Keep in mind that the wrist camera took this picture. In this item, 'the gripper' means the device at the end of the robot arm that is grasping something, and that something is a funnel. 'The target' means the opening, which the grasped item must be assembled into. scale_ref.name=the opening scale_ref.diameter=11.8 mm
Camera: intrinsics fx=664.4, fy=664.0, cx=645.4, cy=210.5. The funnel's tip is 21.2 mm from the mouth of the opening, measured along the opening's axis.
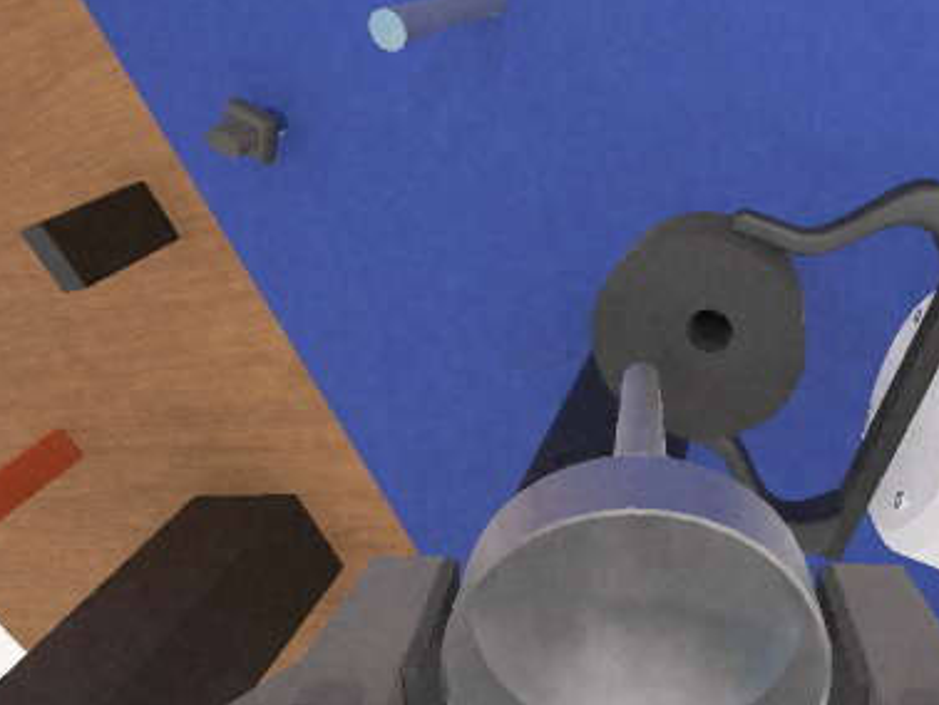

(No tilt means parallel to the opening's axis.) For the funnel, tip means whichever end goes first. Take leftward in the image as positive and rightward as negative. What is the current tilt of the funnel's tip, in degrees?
11°
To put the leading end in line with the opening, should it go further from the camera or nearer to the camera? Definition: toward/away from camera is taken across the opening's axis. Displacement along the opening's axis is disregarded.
Nearer
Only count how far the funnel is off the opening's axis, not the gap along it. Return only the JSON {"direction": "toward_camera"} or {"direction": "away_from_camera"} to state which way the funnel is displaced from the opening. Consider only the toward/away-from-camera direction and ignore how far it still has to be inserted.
{"direction": "away_from_camera"}
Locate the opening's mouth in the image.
[709, 331]
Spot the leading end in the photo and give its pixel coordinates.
[641, 378]
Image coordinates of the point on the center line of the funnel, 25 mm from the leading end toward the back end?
[640, 441]
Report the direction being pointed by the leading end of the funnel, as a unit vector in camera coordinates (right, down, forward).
[0.00, -0.24, 0.97]
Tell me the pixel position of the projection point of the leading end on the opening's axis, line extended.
[699, 368]
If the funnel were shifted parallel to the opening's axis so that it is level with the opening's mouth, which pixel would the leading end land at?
[658, 341]
